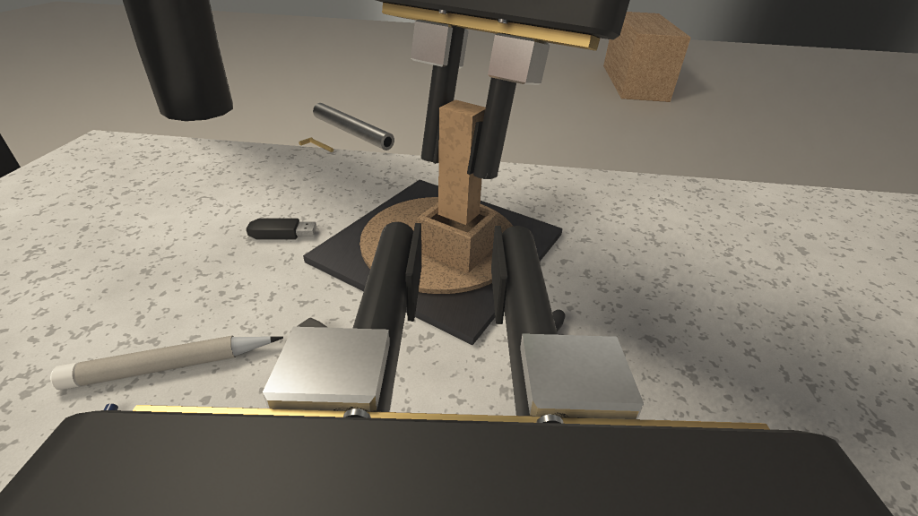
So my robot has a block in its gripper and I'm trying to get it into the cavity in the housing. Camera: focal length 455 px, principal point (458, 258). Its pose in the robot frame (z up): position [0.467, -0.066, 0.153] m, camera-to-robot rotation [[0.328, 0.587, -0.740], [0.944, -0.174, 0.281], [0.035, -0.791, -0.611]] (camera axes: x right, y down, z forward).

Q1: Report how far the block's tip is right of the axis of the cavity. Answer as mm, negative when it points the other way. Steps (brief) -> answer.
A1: Lower end at (458, 214), cavity at (458, 215)
Gap along the axis ≈ 0.2 mm
Pushed straight in, it lands at (458, 214)
Its miss has a component of 0.8 px right
Scale that way ≈ 1.57 px/mm
Offset = 0.8 / 1.57 = 0.5 mm
=> 0.5
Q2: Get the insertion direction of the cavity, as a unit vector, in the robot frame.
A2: [0.00, 0.00, -1.00]
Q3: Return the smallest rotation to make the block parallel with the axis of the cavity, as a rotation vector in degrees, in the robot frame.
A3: [0, 0, 0]
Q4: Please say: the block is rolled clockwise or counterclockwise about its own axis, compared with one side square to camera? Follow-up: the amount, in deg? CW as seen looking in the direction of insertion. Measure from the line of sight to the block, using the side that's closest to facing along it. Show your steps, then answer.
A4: Across its lower end, its midline runs from (445, 209) to (472, 219)
Square to the camera, that would run from (442, 213) to (475, 214)
So it's rolled about 31° clockwise
=> Clockwise, 31 degrees
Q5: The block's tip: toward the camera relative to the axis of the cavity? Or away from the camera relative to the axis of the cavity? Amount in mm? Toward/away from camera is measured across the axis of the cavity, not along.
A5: Away, 0.8 mm
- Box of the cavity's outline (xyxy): [429, 201, 485, 230]
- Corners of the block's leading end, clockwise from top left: (438, 214), (451, 203), (479, 213), (466, 225)
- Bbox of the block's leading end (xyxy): [438, 203, 479, 225]
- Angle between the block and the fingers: 14 degrees
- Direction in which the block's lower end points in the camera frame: [-0.04, 0.79, 0.61]
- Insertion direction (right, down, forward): [-0.04, 0.79, 0.61]
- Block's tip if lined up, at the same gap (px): (458, 214)
